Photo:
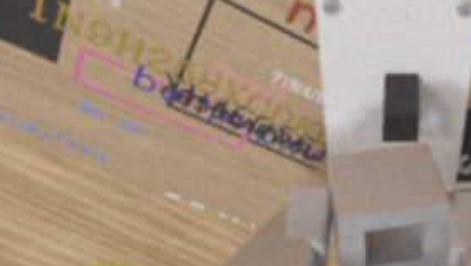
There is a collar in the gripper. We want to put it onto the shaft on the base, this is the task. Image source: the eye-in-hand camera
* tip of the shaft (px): (400, 128)
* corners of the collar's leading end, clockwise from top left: (326, 154), (428, 141), (422, 209), (332, 222)
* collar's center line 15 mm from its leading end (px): (389, 226)
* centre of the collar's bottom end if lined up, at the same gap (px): (400, 224)
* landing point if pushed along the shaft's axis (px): (382, 89)

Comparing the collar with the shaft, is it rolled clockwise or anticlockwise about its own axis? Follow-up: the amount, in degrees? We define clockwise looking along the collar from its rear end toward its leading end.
0 degrees

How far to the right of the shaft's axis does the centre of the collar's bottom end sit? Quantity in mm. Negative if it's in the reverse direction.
-6.5

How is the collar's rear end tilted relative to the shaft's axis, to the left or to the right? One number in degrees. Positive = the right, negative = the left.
+13

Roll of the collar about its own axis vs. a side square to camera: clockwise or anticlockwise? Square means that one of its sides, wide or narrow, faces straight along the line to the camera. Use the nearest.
clockwise

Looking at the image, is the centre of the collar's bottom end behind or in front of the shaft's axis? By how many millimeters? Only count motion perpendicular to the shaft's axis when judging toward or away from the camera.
in front, 16.8 mm
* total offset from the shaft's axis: 18.0 mm
